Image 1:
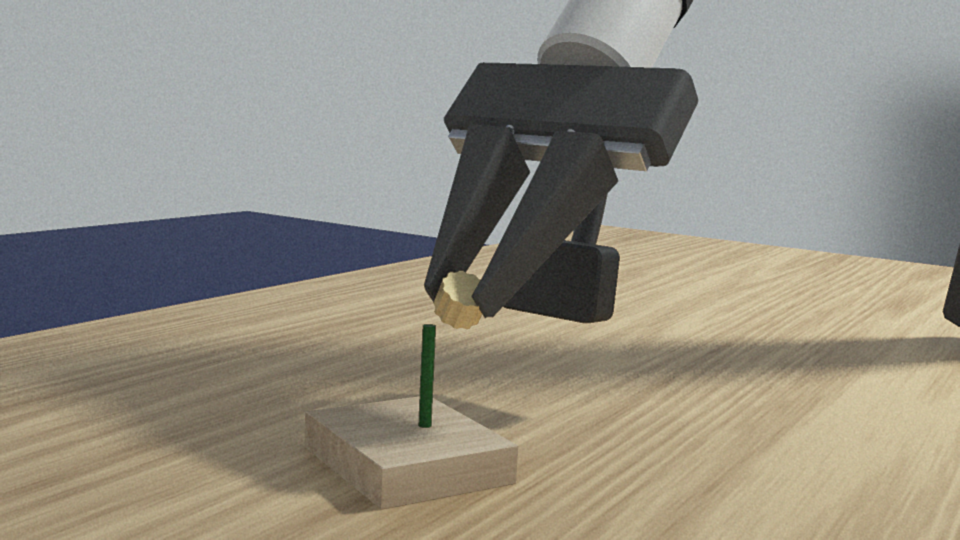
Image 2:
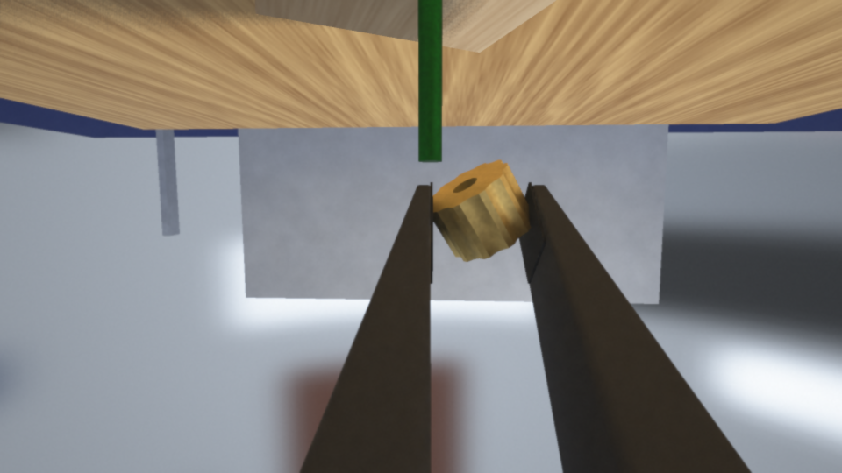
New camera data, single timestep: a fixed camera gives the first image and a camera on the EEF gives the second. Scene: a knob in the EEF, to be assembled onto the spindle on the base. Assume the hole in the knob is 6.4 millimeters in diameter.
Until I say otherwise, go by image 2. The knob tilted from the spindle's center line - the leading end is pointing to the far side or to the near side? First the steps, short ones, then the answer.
If it were straight, the knob would be seen about 88° from end-on
It's seen about 106° from end-on
Its back end leans 106 - 88 = 18° to the far side, so its leading end points to the near side
So: near side

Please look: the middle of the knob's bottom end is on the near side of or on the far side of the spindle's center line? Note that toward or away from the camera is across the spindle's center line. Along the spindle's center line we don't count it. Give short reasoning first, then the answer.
Image 2: leading end at (465, 185), spindle at (430, 161)
Image 1: leading end at (456, 311), spindle at (429, 325)
Let g be the gap along the axis, d the offset away from image 2's camera, and s the offset to the right in image 2
s ≈ 8.6 mm
In image 2 it looks 5.5 mm out along the axis: 1.0 g + 0.09 d = 5.5
In image 1 it looks 11.9 mm across the axis (right is positive): -0.56 d + 0.83 s = 11.9
Solving: g = 6.3 mm, d = -8.5 mm
So: near side

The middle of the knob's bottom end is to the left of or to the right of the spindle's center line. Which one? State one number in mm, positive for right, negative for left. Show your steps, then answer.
Leading end at (465, 185), spindle at (430, 161)
Gap along the axis ≈ 6.4 mm
Pushed straight on, it lands at (465, 157)
Its miss has a component of 34.8 px right
Scale that way ≈ 4.05 px/mm
Offset = 34.8 / 4.05 = 8.6 mm
So: +8.6

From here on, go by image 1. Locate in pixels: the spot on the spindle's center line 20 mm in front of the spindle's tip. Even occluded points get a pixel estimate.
(431, 281)

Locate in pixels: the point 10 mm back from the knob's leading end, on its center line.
(463, 295)

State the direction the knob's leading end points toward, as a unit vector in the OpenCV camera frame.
[-0.31, 0.71, 0.63]

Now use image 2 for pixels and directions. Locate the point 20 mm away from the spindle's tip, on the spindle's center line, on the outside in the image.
(430, 238)

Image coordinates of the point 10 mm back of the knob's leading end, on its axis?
(484, 219)

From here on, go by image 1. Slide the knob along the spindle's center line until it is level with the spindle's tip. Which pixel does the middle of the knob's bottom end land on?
(456, 325)

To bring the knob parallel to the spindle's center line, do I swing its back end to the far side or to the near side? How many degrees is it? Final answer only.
far side, 32°

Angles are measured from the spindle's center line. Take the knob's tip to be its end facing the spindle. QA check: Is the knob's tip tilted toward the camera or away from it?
The tip is tilted 32° away from the camera.

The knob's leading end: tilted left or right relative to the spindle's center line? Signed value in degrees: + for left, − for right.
+15

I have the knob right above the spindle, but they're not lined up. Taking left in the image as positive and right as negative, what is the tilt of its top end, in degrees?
-15°
